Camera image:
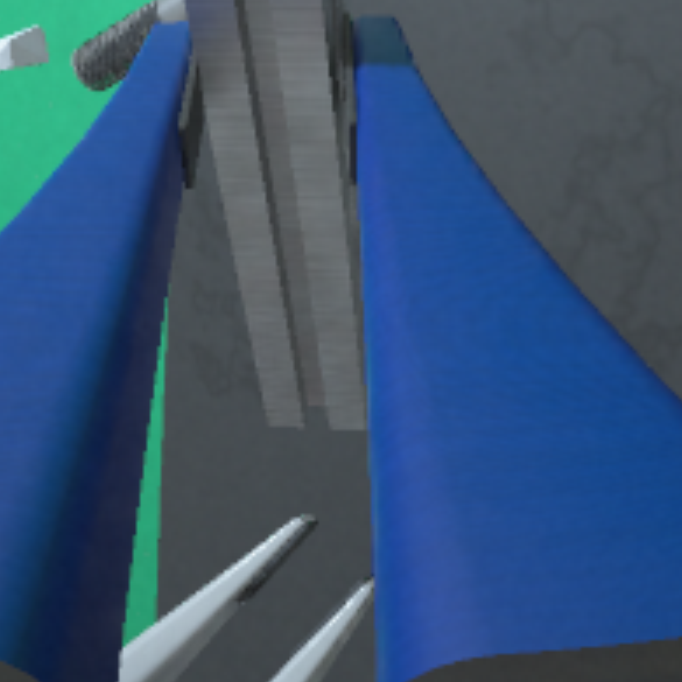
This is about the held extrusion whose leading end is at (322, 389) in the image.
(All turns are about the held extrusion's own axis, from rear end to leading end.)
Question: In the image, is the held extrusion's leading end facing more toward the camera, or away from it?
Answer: away
